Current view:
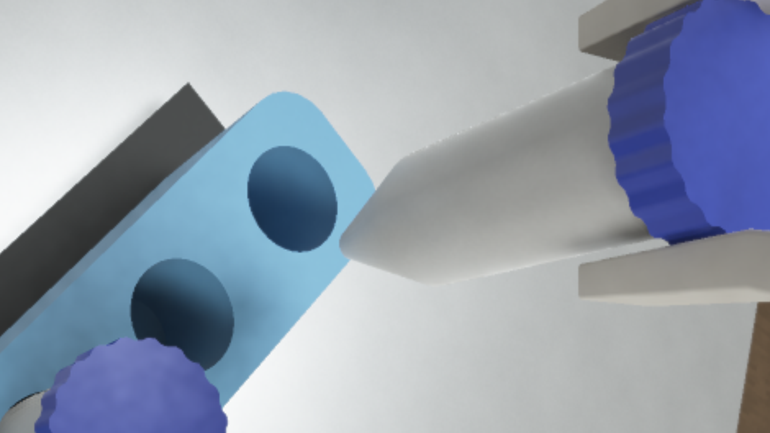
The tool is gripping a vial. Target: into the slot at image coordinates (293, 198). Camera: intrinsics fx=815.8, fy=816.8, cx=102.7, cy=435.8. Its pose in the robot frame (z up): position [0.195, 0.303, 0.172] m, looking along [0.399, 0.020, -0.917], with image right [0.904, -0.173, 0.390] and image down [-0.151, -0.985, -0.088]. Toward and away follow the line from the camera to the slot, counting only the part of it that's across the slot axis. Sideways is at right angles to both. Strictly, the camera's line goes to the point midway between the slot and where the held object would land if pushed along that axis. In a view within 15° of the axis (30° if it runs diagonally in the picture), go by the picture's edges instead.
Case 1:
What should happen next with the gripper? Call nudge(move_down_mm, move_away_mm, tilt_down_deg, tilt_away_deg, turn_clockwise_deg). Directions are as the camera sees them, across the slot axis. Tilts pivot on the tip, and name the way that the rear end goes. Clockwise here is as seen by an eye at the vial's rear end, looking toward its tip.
nudge(-12.8, 8.8, -4, 2, 0)
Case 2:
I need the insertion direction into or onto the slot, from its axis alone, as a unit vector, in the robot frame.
[0.00, 0.00, -1.00]
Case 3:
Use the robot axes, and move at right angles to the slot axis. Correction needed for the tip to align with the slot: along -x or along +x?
+x
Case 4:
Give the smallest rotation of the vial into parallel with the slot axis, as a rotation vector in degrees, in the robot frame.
[-5, 1, 0]
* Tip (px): (351, 244)
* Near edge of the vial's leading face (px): (340, 250)
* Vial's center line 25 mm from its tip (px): (460, 209)
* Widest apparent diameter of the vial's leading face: 30 px
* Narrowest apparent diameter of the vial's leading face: 23 px
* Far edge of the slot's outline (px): (330, 180)
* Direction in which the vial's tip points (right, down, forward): [-0.39, 0.00, 0.92]
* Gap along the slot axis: 18.4 mm
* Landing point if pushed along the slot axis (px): (290, 272)
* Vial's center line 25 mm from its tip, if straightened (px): (460, 195)
